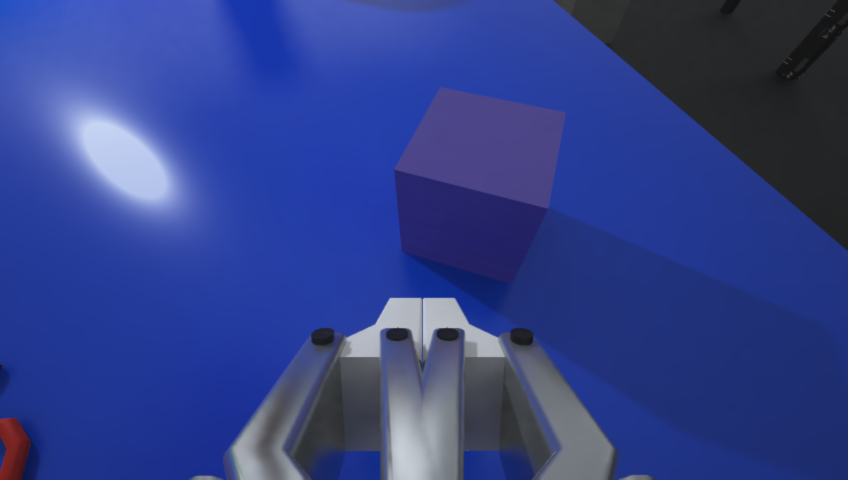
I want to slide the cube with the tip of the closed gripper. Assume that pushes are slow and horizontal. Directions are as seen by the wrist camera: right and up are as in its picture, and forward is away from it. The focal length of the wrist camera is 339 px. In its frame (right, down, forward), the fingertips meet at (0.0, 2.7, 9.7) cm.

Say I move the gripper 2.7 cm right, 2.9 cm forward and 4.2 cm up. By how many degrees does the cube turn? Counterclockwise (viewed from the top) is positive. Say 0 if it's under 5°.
22
